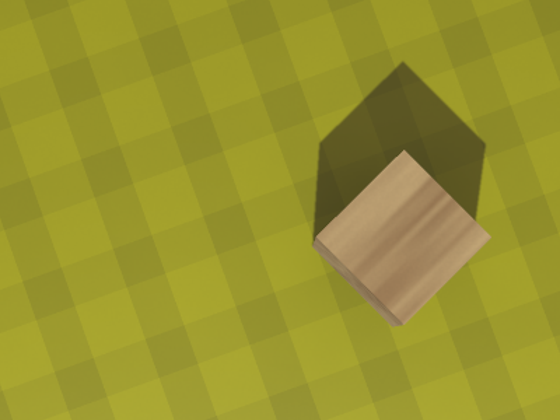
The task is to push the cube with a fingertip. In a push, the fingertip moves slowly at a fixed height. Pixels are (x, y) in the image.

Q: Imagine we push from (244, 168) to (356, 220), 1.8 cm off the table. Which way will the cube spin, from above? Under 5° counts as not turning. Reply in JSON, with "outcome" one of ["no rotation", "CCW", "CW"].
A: {"outcome": "no rotation"}
